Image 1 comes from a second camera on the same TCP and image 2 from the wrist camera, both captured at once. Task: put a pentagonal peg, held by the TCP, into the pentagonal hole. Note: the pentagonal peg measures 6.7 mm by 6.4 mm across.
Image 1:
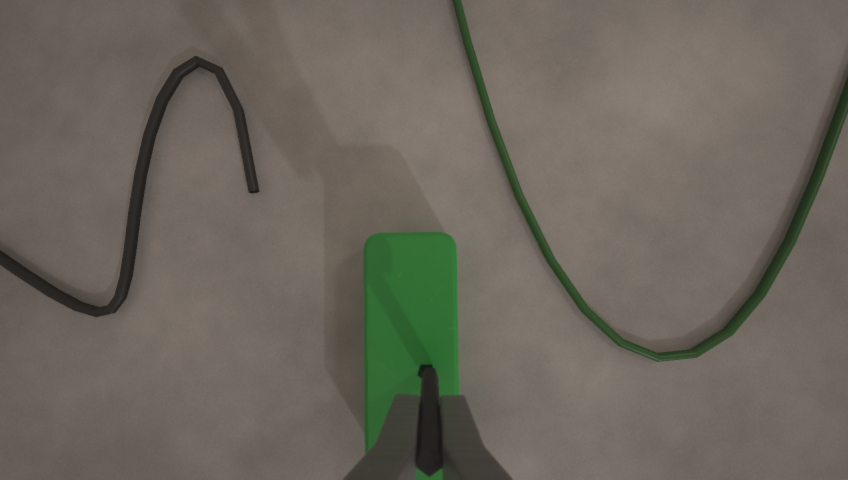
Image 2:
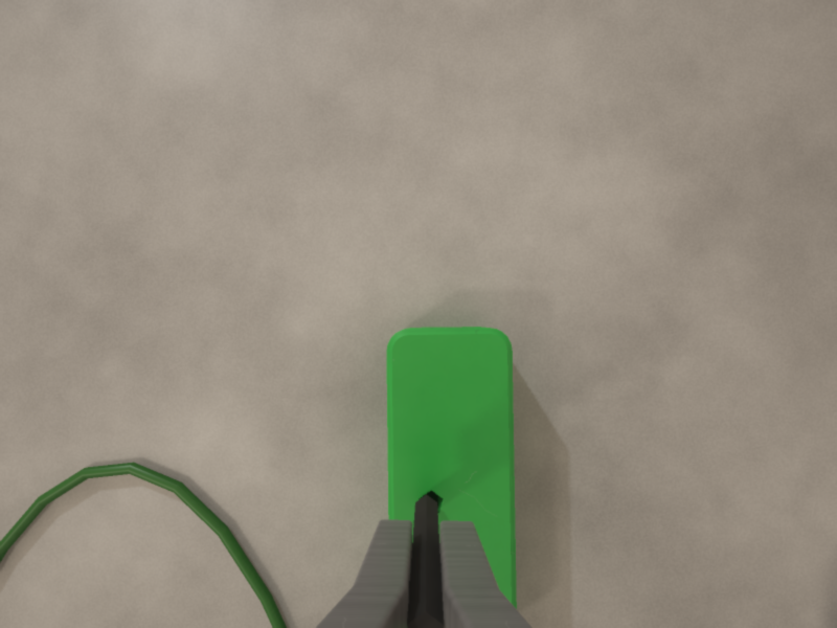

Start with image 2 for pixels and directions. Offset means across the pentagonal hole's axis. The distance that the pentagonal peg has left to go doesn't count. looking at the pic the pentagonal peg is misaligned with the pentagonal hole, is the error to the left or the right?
to the left
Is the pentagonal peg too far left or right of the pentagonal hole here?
left
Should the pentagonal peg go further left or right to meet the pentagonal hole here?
right
